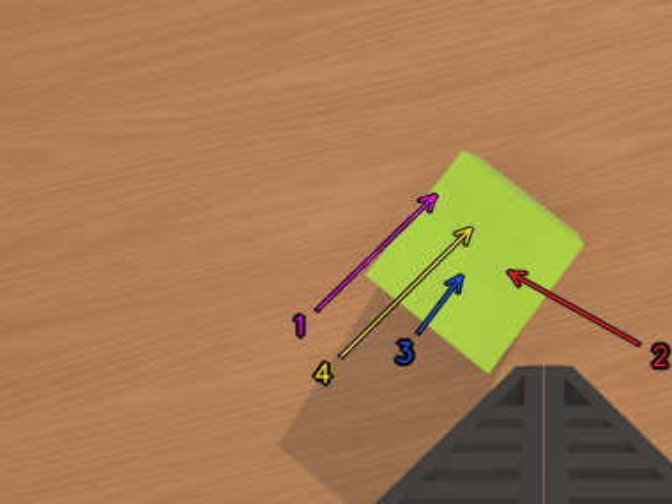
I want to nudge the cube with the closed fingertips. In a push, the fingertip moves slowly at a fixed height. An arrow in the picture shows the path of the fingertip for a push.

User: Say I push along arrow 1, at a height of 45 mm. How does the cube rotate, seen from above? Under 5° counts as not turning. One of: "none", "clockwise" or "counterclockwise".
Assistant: clockwise
